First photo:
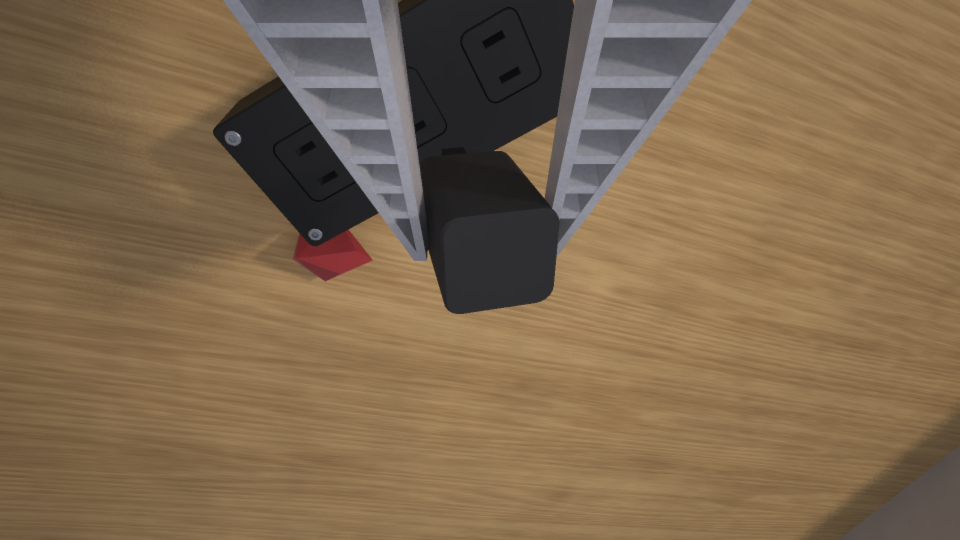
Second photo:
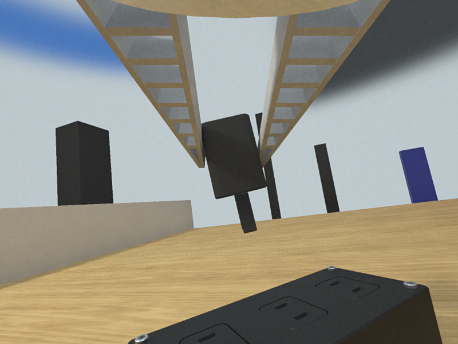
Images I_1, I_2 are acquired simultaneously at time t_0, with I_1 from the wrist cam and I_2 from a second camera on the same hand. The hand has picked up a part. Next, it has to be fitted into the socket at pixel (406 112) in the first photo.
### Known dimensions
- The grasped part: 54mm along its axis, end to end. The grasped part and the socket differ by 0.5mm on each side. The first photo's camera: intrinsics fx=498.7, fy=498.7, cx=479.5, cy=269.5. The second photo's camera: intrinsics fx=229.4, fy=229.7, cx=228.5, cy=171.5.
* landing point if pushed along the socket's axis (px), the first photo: (443, 130)
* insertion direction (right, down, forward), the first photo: [-0.14, -0.56, 0.82]
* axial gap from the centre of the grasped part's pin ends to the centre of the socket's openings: 36 mm
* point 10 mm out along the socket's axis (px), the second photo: (287, 286)
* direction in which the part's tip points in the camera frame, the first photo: [-0.23, -0.53, 0.82]

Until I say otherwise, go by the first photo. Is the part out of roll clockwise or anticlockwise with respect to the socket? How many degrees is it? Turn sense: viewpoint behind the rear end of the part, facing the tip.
clockwise, 27.0°

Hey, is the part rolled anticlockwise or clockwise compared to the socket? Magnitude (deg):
clockwise, 27.0°
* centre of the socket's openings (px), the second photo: (291, 310)

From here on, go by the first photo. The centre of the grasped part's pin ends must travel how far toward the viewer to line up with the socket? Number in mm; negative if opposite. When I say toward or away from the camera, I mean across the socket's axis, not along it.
8
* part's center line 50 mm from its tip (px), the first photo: (496, 254)
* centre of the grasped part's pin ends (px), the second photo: (249, 230)
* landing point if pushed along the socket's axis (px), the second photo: (260, 307)

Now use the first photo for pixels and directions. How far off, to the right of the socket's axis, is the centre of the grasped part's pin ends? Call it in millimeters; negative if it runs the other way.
12

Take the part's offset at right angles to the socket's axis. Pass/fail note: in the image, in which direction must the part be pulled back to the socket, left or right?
Left
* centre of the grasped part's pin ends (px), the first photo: (453, 170)

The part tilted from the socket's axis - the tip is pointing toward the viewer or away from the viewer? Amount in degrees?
away, 1.3°

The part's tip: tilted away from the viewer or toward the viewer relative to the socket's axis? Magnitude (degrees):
away, 1.3°
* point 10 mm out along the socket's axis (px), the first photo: (406, 121)
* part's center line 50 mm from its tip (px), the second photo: (225, 133)

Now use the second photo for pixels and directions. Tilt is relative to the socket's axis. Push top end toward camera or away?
away

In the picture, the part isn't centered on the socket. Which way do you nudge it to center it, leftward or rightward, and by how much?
Rightward, 13 mm

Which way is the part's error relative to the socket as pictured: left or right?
Left
